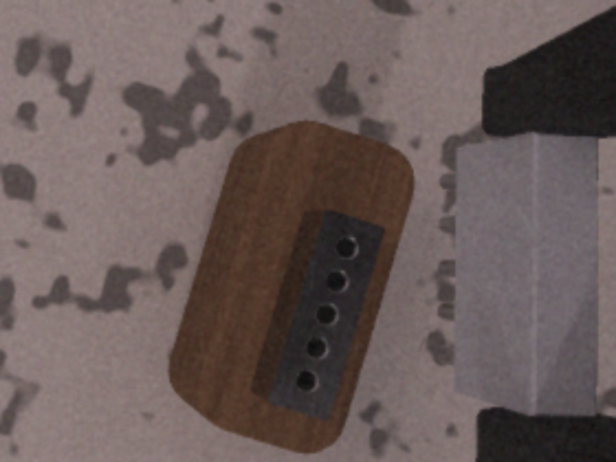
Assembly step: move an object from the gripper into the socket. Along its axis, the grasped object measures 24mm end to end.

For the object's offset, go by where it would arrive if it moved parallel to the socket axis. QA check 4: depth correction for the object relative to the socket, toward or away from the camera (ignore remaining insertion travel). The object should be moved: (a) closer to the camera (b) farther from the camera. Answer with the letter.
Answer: a

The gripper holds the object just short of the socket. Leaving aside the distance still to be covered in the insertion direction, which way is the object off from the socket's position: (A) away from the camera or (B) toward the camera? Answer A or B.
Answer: A

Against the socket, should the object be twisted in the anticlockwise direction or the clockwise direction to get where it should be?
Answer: clockwise

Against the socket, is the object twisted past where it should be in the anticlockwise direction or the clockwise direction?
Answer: anticlockwise

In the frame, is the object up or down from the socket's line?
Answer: It's up from the line in the frame.
